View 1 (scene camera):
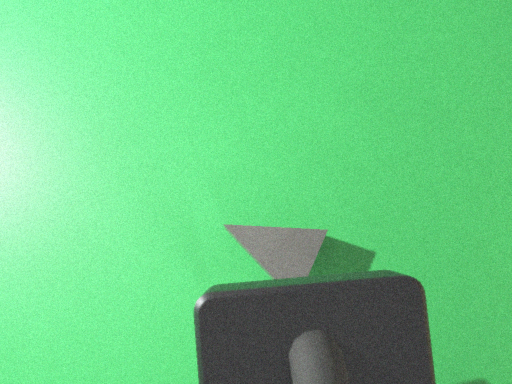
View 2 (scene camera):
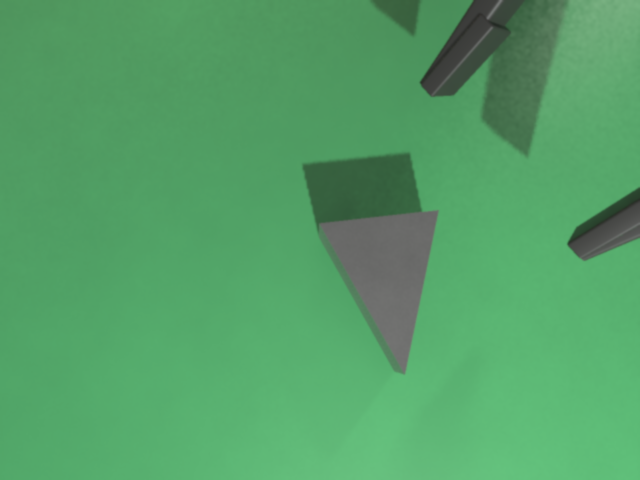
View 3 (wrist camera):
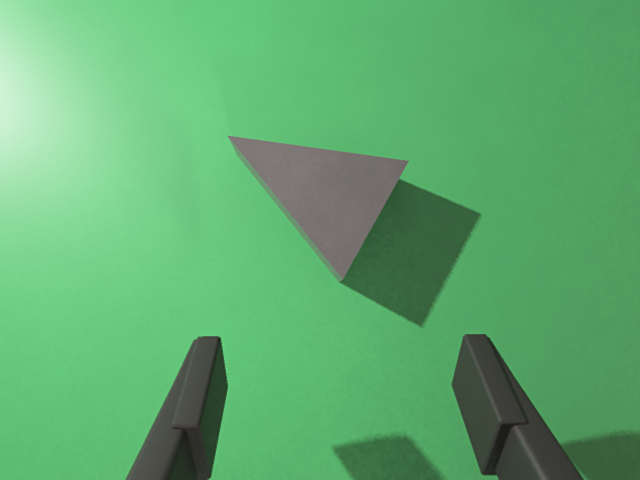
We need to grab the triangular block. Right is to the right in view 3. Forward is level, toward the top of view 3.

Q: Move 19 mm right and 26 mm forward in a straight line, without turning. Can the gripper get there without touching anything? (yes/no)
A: yes
